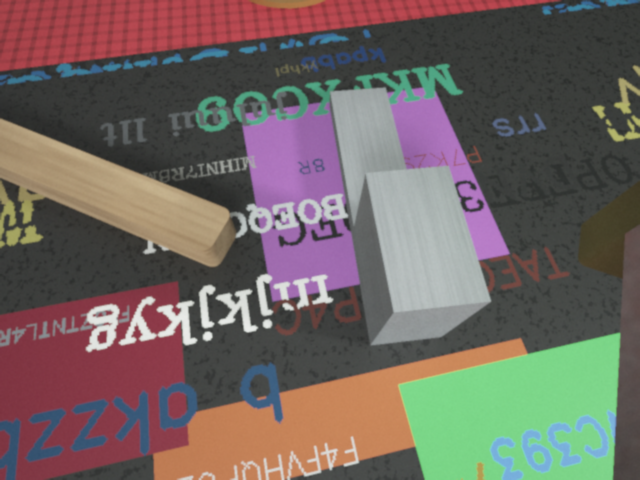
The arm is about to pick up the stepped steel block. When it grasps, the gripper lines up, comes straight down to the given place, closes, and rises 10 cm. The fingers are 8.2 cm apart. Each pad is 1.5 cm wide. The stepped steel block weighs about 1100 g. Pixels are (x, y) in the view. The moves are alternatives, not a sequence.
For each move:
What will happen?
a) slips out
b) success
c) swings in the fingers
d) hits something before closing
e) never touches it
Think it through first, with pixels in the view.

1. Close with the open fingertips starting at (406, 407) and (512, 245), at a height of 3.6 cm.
Way in: clear.
The fingers overlap it by 2.2 cm from their tips.
They meet a corner or a slope.
That's too steep for friction to hold.
Answer: a

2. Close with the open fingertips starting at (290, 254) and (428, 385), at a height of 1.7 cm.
Way in: clear.
The fingers overlap it by 4.1 cm from their tips.
They meet a corner or a slope.
That's too steep for friction to hold.
Answer: a

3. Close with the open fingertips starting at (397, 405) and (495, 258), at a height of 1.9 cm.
Way in: clear.
The fingers overlap it by 3.9 cm from their tips.
They meet a corner or a slope.
That's too steep for friction to hold.
Answer: a
